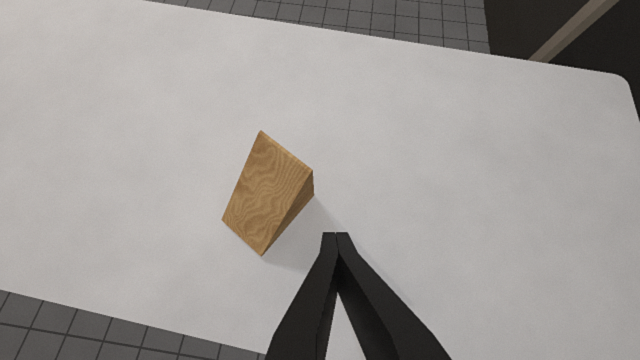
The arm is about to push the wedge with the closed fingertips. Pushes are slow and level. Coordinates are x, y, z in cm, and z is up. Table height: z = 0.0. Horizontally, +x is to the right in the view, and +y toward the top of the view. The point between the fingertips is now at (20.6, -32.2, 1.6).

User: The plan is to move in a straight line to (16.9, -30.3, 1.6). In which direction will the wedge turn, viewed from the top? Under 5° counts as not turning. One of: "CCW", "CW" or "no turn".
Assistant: CW

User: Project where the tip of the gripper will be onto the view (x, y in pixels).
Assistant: (275, 218)

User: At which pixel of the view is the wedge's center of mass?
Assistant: (272, 192)

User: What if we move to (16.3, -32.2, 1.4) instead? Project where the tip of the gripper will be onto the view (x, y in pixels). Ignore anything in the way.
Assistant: (264, 250)

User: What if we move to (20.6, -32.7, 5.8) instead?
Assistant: (342, 257)

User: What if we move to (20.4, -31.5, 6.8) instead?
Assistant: (339, 227)

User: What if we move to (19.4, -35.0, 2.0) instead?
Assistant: (315, 305)
